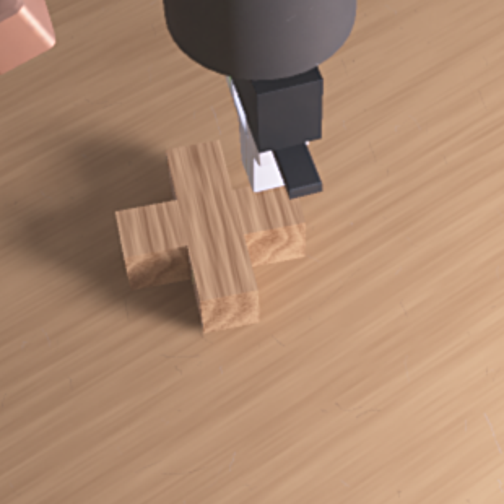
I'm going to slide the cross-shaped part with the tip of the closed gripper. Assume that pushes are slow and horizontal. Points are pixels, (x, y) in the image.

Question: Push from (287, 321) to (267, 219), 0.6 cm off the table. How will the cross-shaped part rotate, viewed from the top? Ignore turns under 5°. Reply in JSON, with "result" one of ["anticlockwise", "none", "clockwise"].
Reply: {"result": "anticlockwise"}
